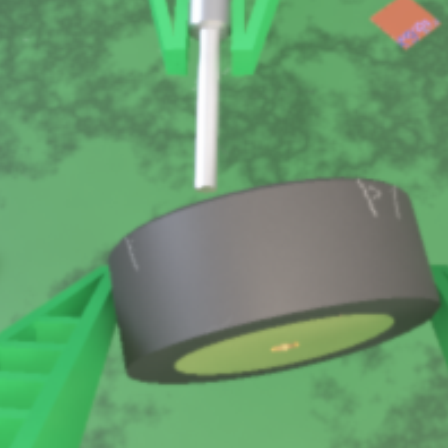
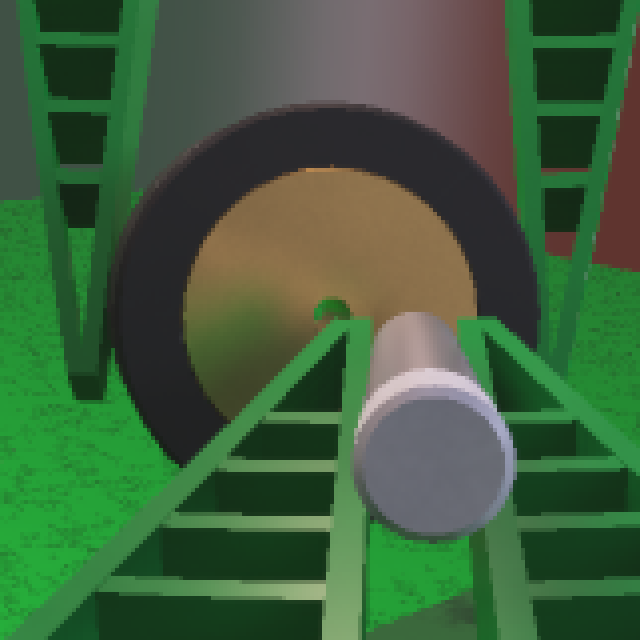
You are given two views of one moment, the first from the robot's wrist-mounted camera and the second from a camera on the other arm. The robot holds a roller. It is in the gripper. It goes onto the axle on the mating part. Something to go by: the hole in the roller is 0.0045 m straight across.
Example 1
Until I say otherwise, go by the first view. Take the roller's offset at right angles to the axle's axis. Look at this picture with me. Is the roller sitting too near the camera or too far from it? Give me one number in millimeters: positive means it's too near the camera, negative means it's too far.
+2 mm

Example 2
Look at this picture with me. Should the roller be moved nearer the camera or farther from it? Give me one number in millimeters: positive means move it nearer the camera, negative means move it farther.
-2 mm

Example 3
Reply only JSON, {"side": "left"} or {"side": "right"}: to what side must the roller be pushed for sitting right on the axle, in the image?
{"side": "left"}

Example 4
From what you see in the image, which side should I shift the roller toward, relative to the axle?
The left

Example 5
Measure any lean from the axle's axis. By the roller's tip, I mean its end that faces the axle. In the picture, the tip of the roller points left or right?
left

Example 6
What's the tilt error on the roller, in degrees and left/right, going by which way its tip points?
12° left
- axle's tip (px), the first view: (205, 189)
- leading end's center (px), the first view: (260, 236)
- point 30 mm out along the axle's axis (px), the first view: (202, 361)
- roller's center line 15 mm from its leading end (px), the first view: (279, 321)
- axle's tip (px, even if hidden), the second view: (411, 332)
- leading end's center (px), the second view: (332, 316)
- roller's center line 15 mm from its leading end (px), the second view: (312, 308)
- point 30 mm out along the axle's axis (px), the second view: (409, 316)
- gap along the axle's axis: 9 mm
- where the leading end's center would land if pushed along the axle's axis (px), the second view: (329, 321)
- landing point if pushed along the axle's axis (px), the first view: (260, 187)

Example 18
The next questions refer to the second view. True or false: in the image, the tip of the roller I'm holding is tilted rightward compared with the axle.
True

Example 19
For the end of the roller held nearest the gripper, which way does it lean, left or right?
left
